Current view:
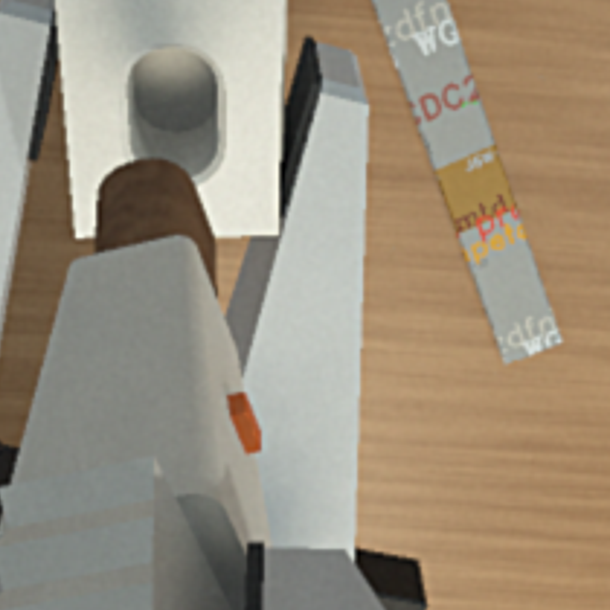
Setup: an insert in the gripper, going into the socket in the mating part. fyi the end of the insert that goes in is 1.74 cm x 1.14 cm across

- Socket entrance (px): (173, 119)
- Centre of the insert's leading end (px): (157, 216)
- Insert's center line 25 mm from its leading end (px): (155, 374)
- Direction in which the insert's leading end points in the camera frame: [-0.03, -0.79, 0.62]
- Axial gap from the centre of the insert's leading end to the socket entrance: 24.5 mm
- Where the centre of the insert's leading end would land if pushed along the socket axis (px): (162, 127)

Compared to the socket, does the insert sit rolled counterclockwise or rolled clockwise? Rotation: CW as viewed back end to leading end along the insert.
Counterclockwise

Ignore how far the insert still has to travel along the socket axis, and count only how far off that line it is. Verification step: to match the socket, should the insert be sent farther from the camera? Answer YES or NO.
NO

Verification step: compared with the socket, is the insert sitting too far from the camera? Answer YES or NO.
YES

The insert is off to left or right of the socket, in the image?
Left

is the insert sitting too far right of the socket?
no

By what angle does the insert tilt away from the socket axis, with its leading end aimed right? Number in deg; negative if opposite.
-1

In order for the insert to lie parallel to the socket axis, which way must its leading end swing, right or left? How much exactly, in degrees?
1° right

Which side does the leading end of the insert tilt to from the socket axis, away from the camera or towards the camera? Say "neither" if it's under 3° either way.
Towards

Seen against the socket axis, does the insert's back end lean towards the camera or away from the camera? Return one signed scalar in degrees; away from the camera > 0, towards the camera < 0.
12

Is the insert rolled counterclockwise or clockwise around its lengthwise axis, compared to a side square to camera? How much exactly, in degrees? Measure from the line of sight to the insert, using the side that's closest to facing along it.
19° counterclockwise
